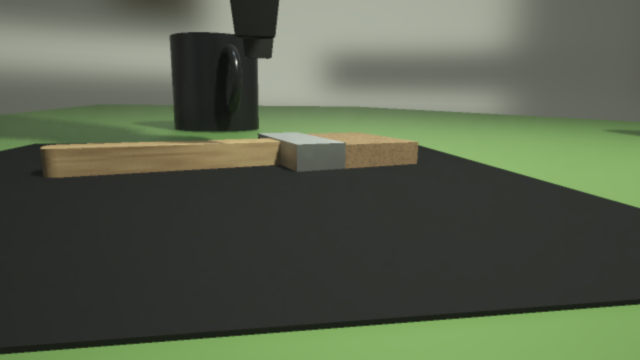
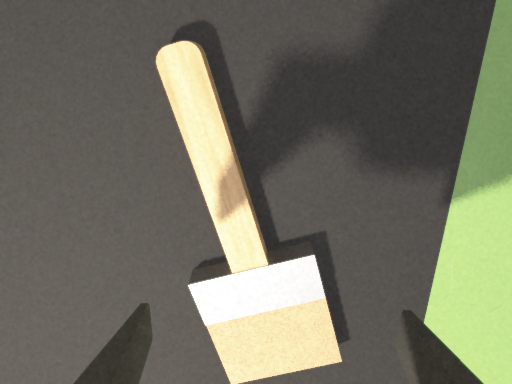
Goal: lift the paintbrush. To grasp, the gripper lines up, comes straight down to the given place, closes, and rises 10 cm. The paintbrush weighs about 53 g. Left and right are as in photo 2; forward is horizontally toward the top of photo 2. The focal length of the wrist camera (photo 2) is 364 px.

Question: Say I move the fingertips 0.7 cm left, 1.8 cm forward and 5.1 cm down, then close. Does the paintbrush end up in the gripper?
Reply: Yes.

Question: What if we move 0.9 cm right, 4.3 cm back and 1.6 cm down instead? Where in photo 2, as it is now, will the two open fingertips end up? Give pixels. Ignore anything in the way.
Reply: (192, 374) and (391, 378)
